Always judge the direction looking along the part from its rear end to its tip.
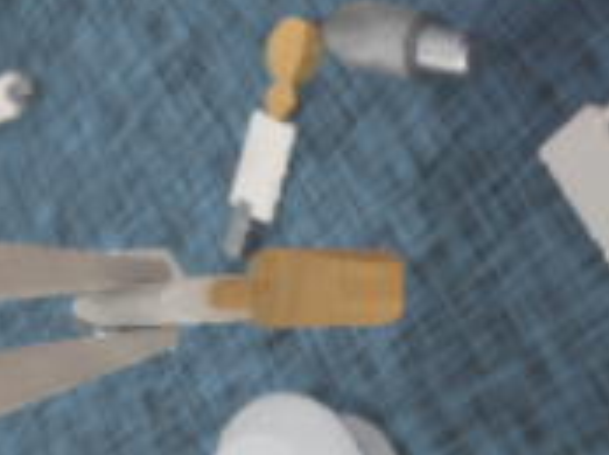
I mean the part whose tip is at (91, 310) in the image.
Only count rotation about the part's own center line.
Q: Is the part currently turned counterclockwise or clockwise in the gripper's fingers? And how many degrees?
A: 7° clockwise
